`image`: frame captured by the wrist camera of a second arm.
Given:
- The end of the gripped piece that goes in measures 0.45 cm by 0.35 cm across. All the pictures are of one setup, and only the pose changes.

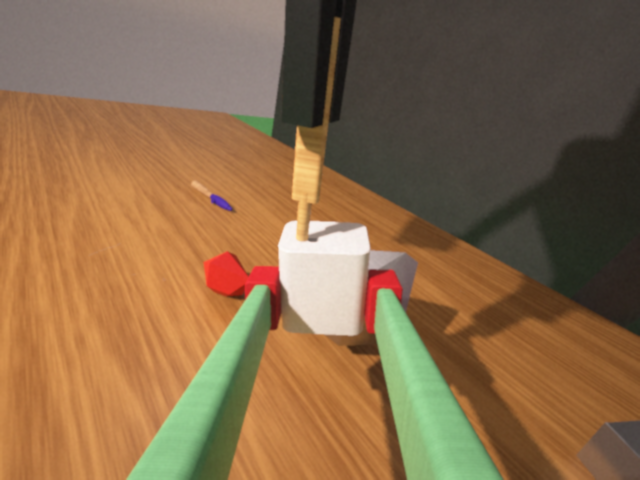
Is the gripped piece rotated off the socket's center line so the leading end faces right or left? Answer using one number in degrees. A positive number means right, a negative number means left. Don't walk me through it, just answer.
-5
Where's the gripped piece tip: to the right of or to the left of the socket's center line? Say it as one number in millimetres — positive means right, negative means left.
-4.1

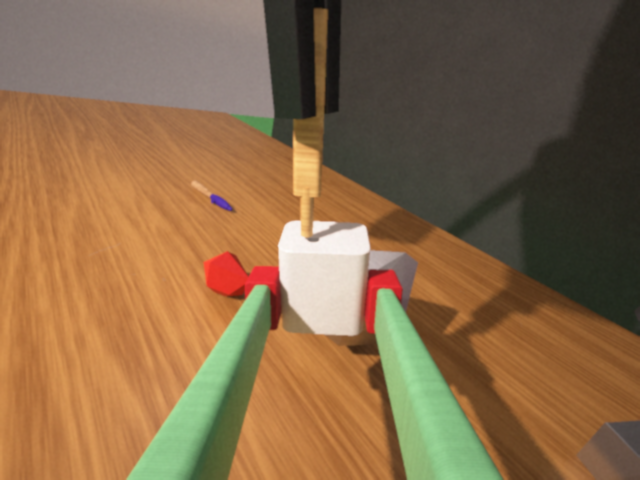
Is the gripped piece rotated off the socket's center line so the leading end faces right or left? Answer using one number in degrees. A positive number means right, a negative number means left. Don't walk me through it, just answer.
-1
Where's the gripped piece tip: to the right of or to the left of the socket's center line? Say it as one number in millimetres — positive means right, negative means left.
-2.4

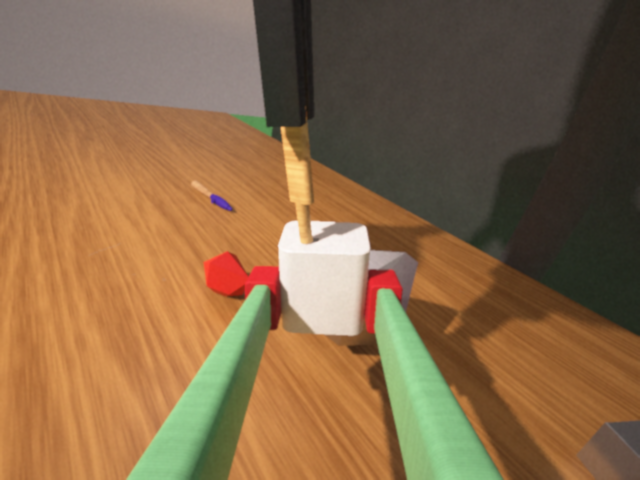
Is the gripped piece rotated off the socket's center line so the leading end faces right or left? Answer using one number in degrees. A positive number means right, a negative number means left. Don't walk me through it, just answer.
5
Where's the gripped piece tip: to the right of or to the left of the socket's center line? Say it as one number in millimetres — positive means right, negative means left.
-2.4

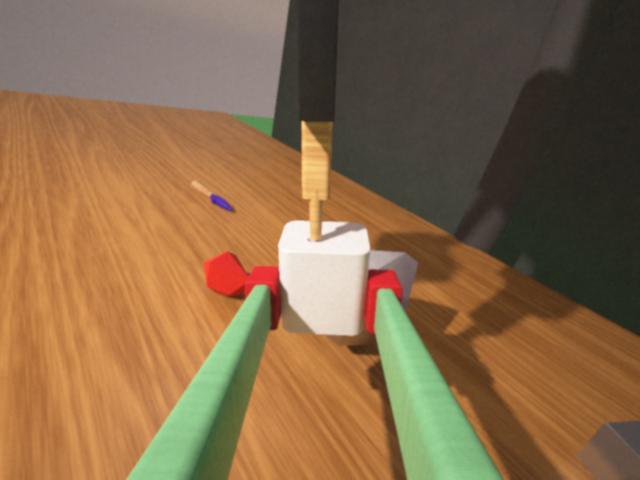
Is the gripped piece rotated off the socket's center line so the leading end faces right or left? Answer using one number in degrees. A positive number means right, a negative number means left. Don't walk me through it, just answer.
0
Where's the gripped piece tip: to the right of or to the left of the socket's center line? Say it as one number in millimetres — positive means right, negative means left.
0.8

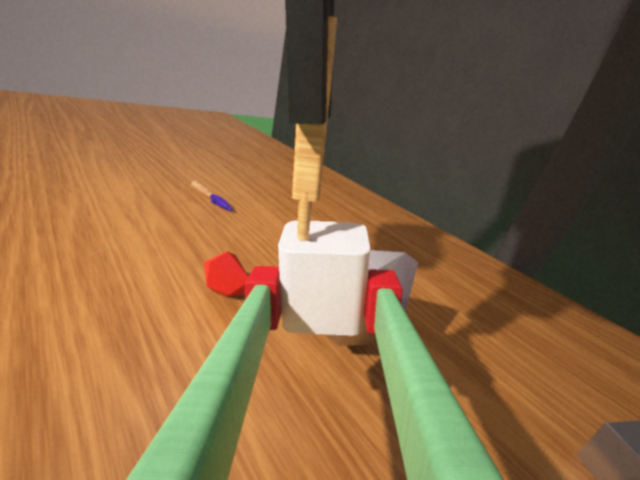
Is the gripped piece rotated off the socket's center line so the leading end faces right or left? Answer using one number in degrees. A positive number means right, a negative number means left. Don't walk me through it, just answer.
-4
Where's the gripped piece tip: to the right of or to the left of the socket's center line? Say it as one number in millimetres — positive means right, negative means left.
-3.8

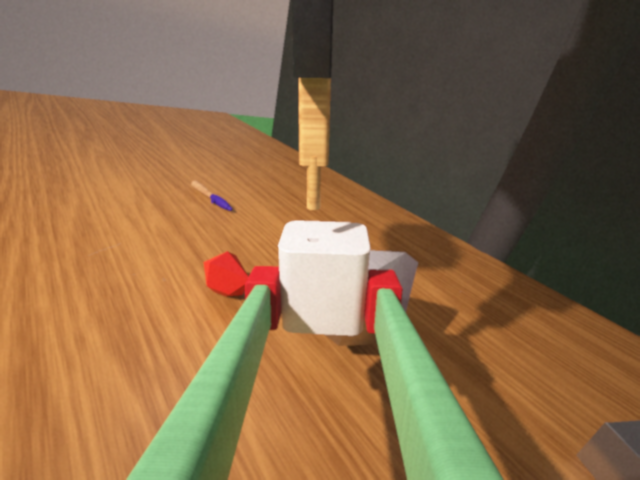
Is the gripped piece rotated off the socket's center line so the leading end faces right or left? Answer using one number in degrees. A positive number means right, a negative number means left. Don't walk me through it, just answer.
0
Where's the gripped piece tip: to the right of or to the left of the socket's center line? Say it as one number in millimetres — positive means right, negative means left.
0.0

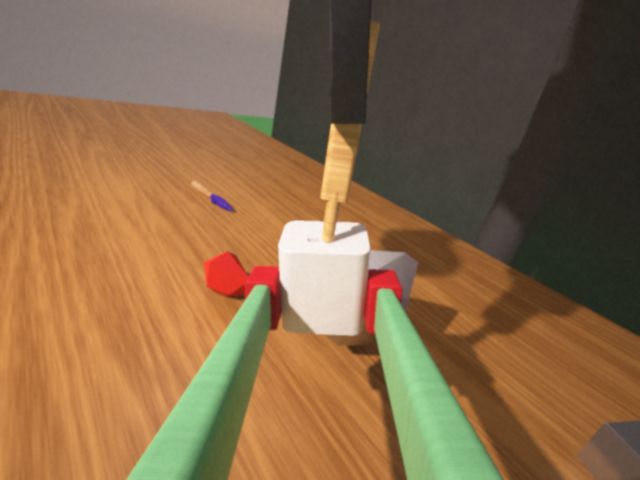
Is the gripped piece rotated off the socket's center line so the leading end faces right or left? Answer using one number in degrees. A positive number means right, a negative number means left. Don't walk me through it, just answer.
-7
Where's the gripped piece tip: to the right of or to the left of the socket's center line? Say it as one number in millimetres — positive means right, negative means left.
4.9
